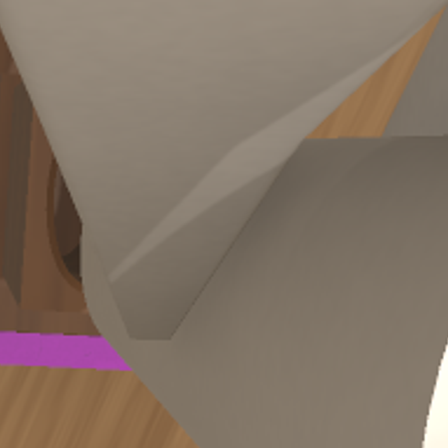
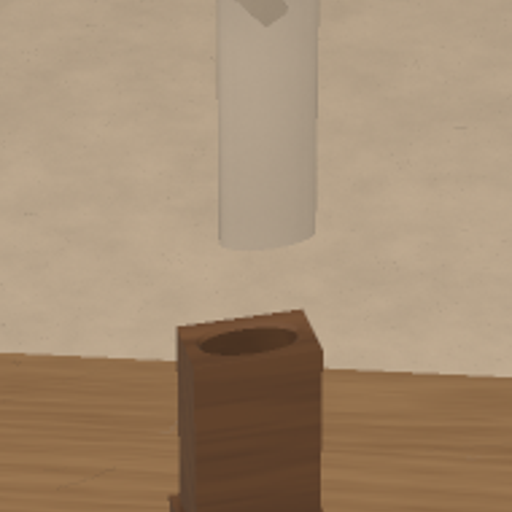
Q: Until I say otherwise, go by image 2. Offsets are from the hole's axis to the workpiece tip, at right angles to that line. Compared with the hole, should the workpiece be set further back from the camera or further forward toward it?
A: Further forward
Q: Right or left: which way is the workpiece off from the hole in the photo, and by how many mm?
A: Right, 3.8 mm
